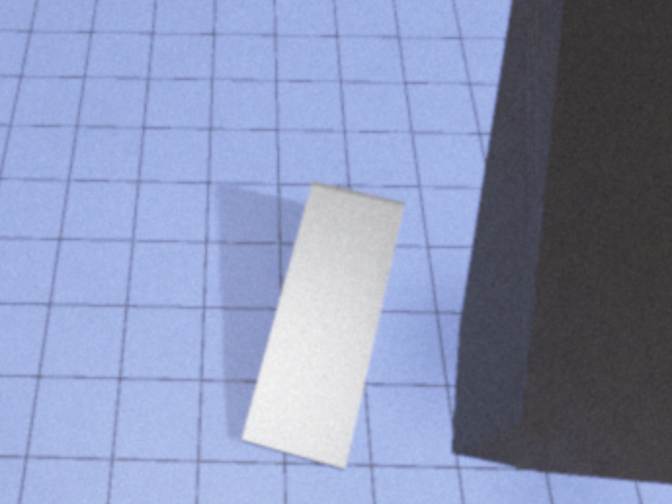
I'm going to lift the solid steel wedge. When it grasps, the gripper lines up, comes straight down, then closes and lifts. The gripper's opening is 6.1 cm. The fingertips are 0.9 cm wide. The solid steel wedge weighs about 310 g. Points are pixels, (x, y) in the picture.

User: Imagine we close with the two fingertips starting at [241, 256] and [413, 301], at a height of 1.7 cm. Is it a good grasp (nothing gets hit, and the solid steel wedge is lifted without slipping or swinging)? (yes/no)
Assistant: no
